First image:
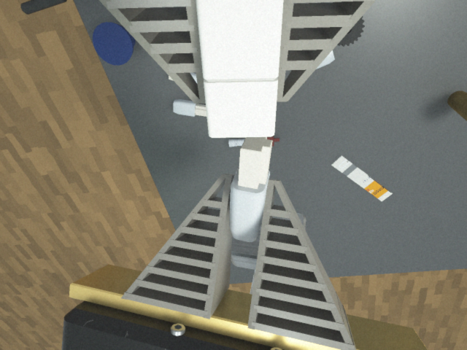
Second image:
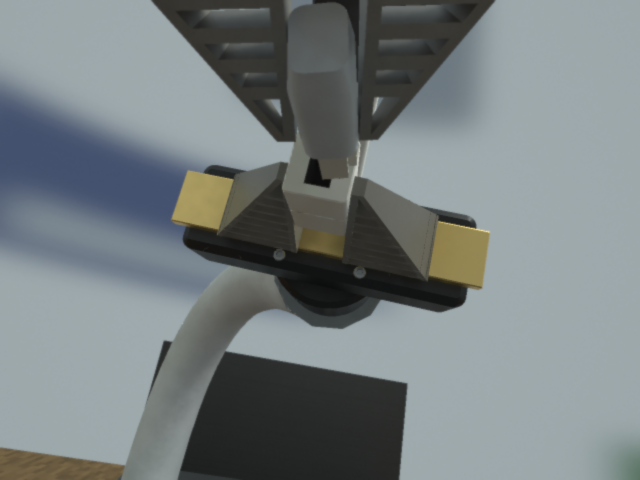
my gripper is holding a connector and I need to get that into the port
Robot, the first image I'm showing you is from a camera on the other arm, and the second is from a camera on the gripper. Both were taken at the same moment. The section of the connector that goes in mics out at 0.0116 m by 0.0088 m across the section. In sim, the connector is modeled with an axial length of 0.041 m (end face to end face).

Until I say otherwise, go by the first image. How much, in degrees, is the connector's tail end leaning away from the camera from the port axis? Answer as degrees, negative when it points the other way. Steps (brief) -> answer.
Leading end at (254, 141)
30 mm back along its center line: (248, 208)
If it were straight, that would be at (253, 206)
The difference has a component of 1.7 px toward the camera
At about 1.87 px/mm, that's 1.7 / 1.87 = 0.9 mm
Its tail end leans asin(0.9 / 30) = 2° that way, so its leading end points away from the camera
Answer: -2
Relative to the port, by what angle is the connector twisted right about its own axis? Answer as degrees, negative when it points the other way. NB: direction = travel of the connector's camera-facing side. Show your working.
Across its leading end, its midline runs from (241, 138) to (268, 143)
Matched to the port, that would run from (240, 140) to (268, 141)
So it's rolled about 14° left
Answer: -14
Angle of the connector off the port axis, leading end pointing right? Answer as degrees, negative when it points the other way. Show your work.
Leading end at (254, 141)
30 mm back along its center line: (248, 208)
If it were straight, that would be at (253, 206)
The difference has a component of 5.1 px left
At about 2.61 px/mm, that's 5.1 / 2.61 = 2.0 mm
Its tail end leans asin(2.0 / 30) = 4° that way, so its leading end points right
Answer: 4
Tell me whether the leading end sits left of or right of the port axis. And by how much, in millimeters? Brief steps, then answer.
Leading end at (254, 141), port at (241, 121)
Gap along the axis ≈ 7.6 mm
Pushed straight in, it lands at (254, 119)
Its miss has a component of 13.7 px right
Scale that way ≈ 3.29 px/mm
Offset = 13.7 / 3.29 = 4.2 mm
Answer: right, 4.2 mm
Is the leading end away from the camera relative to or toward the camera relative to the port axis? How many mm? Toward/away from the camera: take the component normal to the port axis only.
away, 0.8 mm
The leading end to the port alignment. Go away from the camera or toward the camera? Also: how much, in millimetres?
toward, 0.8 mm
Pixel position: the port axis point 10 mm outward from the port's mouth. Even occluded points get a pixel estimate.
(241, 148)
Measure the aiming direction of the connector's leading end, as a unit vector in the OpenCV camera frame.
[0.04, -0.79, -0.61]
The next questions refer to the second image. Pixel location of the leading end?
(335, 158)
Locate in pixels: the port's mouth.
(321, 165)
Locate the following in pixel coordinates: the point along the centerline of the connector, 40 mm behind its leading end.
(318, 41)
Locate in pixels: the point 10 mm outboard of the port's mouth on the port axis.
(319, 148)
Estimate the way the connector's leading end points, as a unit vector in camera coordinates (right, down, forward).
[0.10, 0.29, 0.95]
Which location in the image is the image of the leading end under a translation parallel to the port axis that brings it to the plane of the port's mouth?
(335, 170)
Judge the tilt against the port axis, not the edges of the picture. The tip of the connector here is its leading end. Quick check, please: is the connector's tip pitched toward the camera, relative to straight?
Yes
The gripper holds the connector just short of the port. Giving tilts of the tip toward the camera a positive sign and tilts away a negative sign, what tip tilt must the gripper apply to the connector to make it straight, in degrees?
-3°
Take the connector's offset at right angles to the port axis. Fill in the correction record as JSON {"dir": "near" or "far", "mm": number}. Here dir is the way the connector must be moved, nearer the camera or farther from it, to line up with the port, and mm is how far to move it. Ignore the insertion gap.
{"dir": "far", "mm": 1.9}
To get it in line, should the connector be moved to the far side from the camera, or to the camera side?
To the far side from the camera, 1.9 mm.
